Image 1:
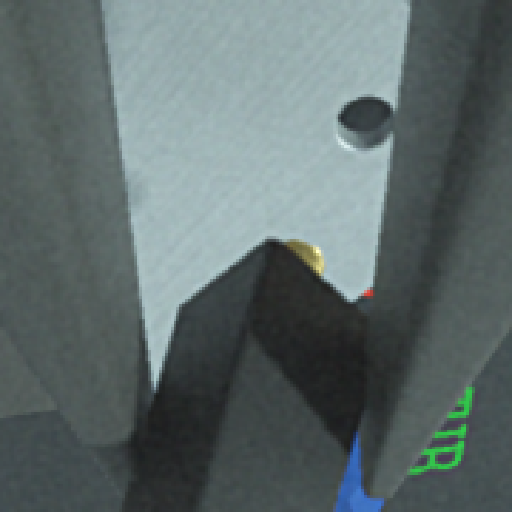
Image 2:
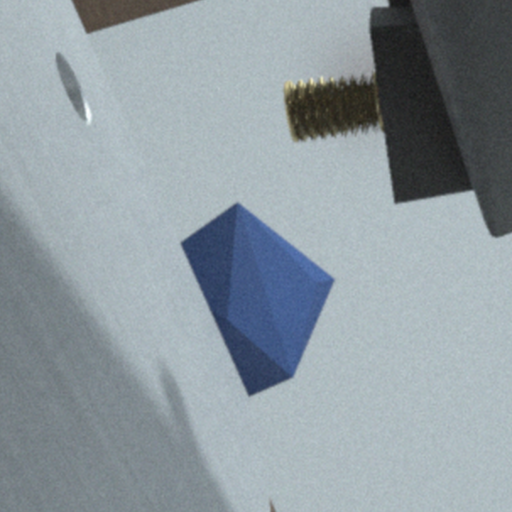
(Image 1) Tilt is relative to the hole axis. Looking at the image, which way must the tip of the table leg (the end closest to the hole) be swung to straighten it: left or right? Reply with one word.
left
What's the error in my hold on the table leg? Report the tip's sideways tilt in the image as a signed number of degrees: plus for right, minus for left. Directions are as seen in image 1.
13°
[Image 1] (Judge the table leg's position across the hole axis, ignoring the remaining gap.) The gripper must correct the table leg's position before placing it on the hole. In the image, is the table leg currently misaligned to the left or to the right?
To the left
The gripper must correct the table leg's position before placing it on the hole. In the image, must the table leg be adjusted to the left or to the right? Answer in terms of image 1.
To the right
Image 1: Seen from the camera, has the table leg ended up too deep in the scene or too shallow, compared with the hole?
Too deep
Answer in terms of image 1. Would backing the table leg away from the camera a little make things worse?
Yes
